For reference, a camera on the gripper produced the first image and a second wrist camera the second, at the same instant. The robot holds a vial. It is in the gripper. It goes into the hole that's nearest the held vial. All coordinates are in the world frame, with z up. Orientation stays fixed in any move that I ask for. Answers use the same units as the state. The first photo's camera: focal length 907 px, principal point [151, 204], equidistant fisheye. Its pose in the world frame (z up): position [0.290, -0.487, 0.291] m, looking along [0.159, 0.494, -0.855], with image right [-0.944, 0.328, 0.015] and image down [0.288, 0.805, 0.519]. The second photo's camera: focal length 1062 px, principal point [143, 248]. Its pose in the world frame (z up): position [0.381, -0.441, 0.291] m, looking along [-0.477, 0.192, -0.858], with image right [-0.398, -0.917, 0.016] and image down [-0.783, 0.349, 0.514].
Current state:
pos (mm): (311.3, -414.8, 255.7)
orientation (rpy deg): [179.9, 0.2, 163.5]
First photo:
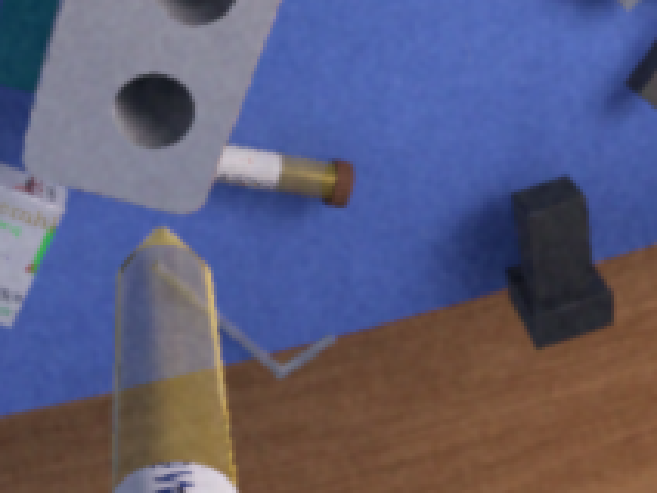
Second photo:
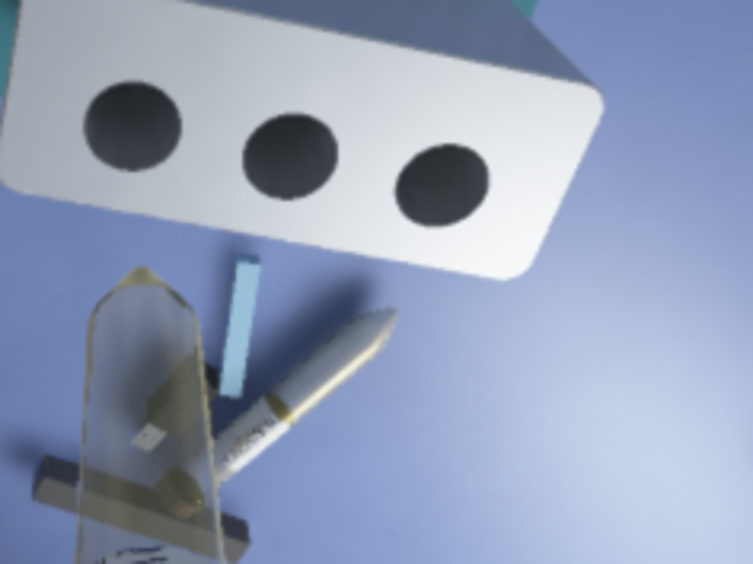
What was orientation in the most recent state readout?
[179.9, 0.2, 163.5]
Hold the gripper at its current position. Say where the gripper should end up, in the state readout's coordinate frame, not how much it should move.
(311.3, -414.8, 255.7)
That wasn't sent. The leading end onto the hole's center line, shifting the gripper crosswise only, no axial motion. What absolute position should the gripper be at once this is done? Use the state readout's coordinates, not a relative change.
(311.9, -414.2, 255.7)
